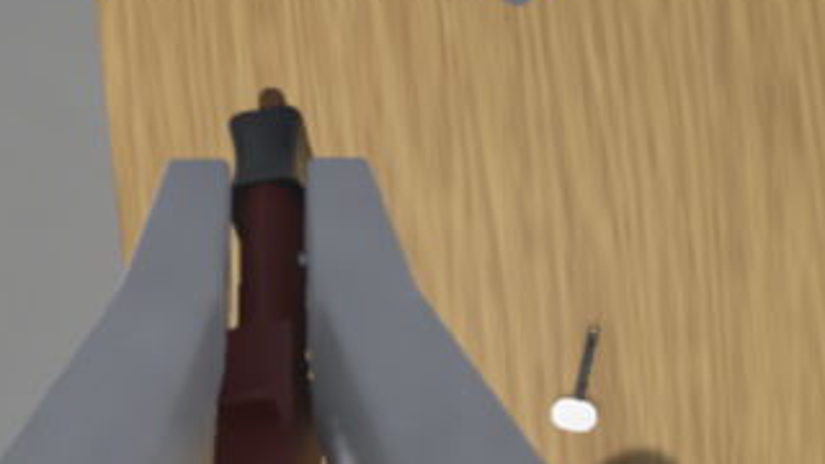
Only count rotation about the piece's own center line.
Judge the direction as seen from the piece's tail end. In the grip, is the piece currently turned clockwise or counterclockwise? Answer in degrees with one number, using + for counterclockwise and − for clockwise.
13
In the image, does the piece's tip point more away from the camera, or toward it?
away
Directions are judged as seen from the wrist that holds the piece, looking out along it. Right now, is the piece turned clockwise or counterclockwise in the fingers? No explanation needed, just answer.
counterclockwise
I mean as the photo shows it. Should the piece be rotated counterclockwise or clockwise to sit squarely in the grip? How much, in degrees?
clockwise, 13°
